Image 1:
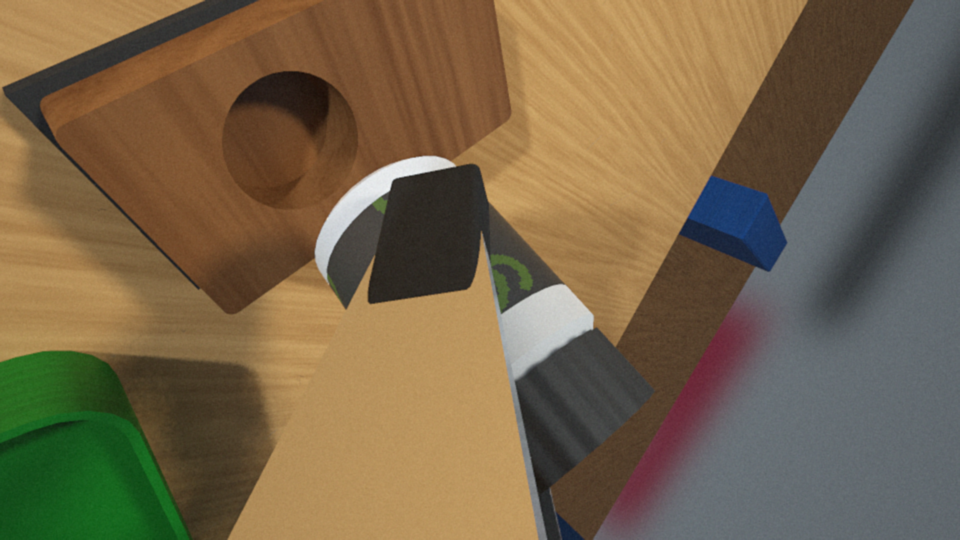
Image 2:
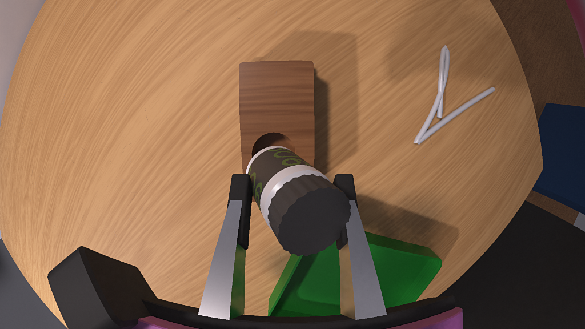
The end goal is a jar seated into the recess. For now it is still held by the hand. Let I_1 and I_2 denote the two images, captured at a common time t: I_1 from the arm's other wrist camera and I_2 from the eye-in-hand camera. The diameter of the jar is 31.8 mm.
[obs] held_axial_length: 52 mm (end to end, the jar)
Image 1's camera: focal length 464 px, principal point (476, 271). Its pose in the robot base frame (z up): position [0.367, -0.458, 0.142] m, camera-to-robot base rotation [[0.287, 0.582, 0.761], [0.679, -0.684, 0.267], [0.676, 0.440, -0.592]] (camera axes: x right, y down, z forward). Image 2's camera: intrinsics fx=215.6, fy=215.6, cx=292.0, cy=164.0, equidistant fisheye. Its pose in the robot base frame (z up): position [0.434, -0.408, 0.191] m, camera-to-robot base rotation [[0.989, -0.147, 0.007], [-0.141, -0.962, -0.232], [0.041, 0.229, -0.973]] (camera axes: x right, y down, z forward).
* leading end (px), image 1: (389, 218)
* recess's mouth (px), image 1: (296, 144)
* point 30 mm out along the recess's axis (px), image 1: (362, 185)
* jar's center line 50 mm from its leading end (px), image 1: (565, 441)
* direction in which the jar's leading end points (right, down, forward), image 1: [-0.60, -0.72, 0.35]
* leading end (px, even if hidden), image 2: (272, 172)
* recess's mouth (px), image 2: (273, 154)
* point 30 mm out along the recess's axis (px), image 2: (271, 163)
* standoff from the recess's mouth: 42.1 mm
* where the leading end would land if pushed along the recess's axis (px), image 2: (275, 157)
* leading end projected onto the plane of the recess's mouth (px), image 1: (291, 153)
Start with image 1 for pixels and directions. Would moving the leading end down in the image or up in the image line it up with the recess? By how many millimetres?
up, 1.7 mm
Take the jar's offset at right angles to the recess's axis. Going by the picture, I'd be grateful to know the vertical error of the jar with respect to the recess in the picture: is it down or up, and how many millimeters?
Down, 1.7 mm
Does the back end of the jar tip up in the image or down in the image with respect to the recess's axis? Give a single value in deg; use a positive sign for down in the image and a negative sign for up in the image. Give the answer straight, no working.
21
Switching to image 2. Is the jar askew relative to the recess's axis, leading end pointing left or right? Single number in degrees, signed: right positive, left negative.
-20
